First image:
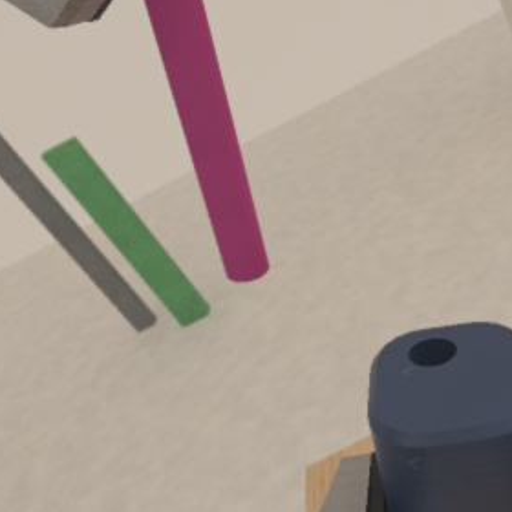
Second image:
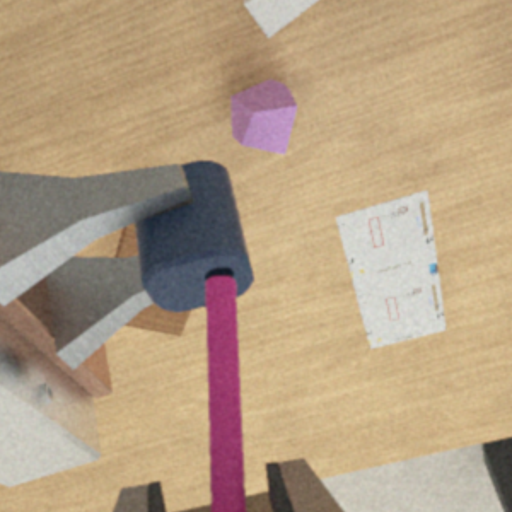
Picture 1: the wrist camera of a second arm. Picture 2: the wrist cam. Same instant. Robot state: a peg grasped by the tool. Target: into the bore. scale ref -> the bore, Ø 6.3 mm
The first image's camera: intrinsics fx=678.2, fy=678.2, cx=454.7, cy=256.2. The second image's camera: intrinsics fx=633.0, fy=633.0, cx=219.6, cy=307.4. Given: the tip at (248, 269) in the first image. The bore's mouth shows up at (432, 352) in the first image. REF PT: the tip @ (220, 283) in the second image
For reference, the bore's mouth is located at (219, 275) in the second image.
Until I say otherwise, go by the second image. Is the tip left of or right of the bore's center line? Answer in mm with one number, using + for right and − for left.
-0.1
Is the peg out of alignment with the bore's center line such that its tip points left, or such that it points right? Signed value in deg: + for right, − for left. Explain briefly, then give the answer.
Tip at (220, 283)
30 mm back along its center line: (226, 462)
If it were straight, that would be at (255, 455)
The difference has a component of 29.9 px left
At about 6.78 px/mm, that's 29.9 / 6.78 = 4.4 mm
Its tail end leans asin(4.4 / 30) = 8° that way, so its tip points right
So: 8
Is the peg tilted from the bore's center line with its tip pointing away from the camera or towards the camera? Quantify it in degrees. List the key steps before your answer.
If it were straight, the peg would be seen about 59° from end-on
It's seen about 63° from end-on
Its tail end leans 63 - 59 = 4° away from the camera, so its tip points towards the camera
So: 4° towards
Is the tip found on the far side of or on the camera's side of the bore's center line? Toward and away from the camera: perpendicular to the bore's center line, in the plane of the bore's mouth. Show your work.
The second image: tip at (220, 283), bore at (219, 275)
The first image: tip at (248, 269), bore at (432, 352)
Let g be the gap along the axis, d the offset away from the second image's camera, and s the offset to the right in the second image
s ≈ -0.1 mm
In the second image it looks 1.3 mm out along the axis: 0.85 g + 0.53 d = 1.3
In the first image it looks -20.4 mm across the axis (right is positive): 0.99 d + 0.13 s = -20.4
Solving: g = 14.4 mm, d = -20.6 mm
So: camera's side
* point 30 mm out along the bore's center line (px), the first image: (396, 124)
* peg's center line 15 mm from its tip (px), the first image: (217, 157)
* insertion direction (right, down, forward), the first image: [0.12, 0.89, 0.45]
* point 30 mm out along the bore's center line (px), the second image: (246, 410)
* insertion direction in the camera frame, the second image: [-0.17, -0.86, 0.49]
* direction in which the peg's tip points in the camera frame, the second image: [-0.03, -0.91, 0.41]
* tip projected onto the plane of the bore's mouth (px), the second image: (207, 216)
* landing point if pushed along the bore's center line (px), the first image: (276, 366)
